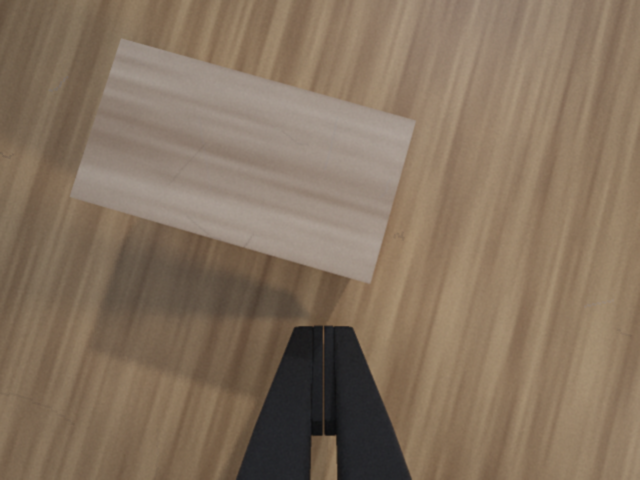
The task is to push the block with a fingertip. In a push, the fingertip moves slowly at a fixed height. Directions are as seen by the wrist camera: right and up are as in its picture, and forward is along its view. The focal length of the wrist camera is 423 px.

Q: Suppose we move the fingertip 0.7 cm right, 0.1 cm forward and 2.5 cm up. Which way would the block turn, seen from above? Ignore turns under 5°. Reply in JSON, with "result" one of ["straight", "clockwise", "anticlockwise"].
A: {"result": "anticlockwise"}

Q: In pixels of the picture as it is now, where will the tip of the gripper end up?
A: (348, 238)

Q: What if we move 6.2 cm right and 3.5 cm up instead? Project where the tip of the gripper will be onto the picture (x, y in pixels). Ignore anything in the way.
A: (560, 201)
